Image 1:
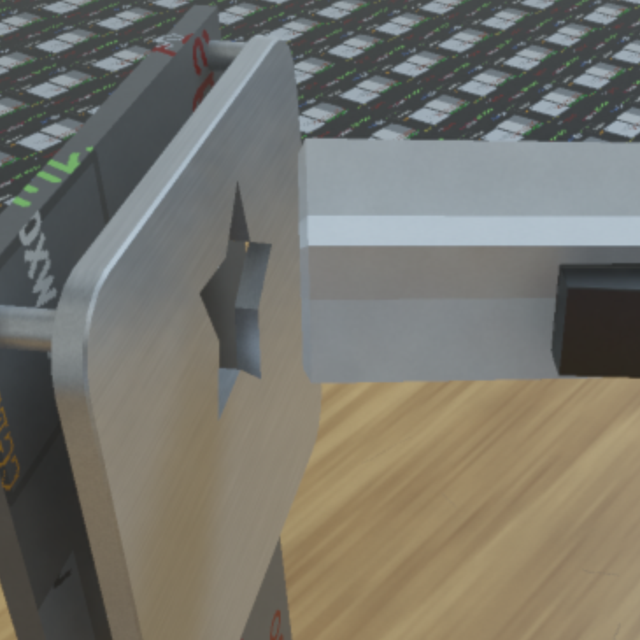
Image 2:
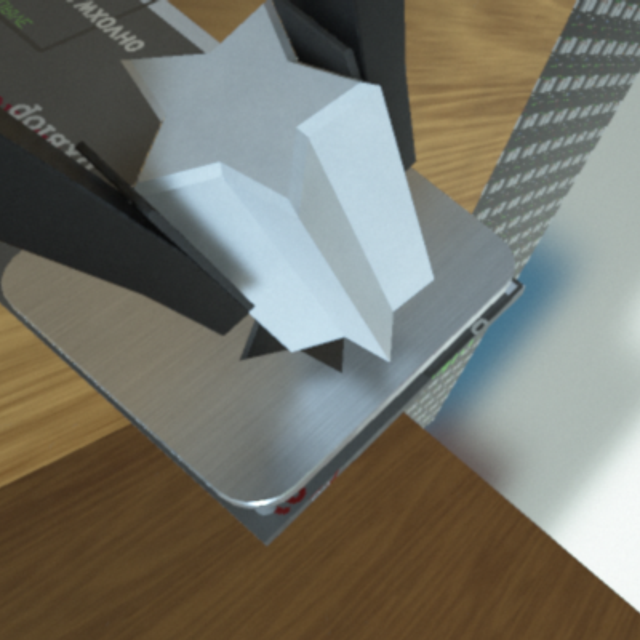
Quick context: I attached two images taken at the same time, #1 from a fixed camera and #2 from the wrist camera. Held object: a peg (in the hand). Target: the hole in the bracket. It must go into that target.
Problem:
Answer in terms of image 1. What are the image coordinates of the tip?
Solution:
(300, 266)
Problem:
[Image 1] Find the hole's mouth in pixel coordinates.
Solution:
(239, 304)
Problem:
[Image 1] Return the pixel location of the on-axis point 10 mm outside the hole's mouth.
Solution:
(301, 309)
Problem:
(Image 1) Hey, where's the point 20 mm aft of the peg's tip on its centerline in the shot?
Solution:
(434, 266)
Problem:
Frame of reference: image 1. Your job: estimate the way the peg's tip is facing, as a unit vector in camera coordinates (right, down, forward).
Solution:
[-0.98, 0.02, -0.17]
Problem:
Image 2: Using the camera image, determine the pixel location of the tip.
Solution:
(354, 296)
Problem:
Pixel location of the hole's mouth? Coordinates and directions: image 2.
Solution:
(303, 309)
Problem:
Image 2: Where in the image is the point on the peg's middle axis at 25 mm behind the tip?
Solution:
(322, 243)
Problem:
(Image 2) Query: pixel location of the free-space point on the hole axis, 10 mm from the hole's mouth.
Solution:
(299, 287)
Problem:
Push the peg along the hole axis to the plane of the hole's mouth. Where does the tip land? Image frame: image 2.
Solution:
(355, 322)
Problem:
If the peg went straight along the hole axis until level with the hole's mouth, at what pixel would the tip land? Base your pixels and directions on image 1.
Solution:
(219, 260)
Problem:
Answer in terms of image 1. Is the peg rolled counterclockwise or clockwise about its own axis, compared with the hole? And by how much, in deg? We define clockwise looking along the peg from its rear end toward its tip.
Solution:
3° clockwise
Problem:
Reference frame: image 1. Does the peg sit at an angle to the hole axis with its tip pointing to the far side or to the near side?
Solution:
Near side
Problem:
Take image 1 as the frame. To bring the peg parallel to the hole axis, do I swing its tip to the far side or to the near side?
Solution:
Far side
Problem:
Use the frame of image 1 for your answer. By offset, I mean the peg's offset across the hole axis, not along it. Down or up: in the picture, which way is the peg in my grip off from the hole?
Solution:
up
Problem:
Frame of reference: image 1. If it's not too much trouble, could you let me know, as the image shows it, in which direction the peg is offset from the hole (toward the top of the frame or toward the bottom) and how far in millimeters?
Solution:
Toward the top of the frame, 6.5 mm
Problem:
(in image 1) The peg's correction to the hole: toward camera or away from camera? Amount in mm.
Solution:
Away from camera, 11.1 mm.
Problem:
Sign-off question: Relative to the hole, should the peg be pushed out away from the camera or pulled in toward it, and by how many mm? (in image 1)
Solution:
Out away from the camera, 11.1 mm
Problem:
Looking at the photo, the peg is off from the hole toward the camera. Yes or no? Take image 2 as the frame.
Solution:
Yes
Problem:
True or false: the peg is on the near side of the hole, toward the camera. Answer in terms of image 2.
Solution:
True
